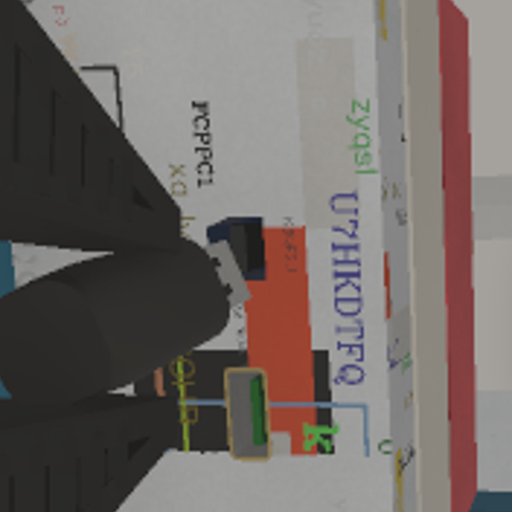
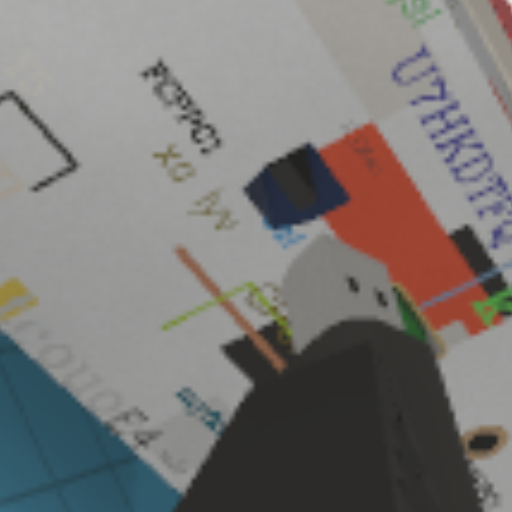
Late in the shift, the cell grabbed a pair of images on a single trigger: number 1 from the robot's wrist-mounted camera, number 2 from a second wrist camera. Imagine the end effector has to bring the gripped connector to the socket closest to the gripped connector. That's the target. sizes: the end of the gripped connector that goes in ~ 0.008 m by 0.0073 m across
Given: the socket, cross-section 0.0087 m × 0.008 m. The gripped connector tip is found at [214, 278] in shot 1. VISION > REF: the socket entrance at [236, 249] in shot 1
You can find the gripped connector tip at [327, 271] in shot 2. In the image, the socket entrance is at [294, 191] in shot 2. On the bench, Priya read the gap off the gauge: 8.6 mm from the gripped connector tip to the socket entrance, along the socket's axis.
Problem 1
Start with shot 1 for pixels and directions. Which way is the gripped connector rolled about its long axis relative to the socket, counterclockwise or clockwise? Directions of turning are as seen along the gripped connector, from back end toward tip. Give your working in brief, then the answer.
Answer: Across its tip, its midline runs from [201, 249] to [228, 307]
Matched to the socket, that would run from [212, 247] to [217, 308]
So it's rolled about 20° counterclockwise
Answer: Counterclockwise
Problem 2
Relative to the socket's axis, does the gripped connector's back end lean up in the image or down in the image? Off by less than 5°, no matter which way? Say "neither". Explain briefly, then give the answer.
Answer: Tip at [214, 278]
30 mm back along its center line: [91, 328]
If it were straight, that would be at [89, 315]
The difference has a component of 14.0 px down in the image
At about 10.42 px/mm, that's 14.0 / 10.42 = 1.3 mm
Its back end leans asin(1.3 / 30) = 2° that way, so its tip points up in the image
Answer: neither
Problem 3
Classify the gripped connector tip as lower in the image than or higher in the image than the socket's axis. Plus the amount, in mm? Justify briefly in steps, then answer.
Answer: Tip at [214, 278], socket at [236, 249]
Gap along the axis ≈ 8.6 mm
Pushed straight in, it lands at [240, 271]
Its miss has a component of 22.2 px down in the image
Scale that way ≈ 7.37 px/mm
Offset = 22.2 / 7.37 = 3.0 mm
Answer: 3.0 mm lower
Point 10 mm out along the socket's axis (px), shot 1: [206, 256]
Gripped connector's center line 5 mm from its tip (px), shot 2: [338, 310]
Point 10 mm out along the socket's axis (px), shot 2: [311, 263]
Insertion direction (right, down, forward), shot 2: [-0.14, -0.77, 0.62]
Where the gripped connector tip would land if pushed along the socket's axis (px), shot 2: [312, 208]
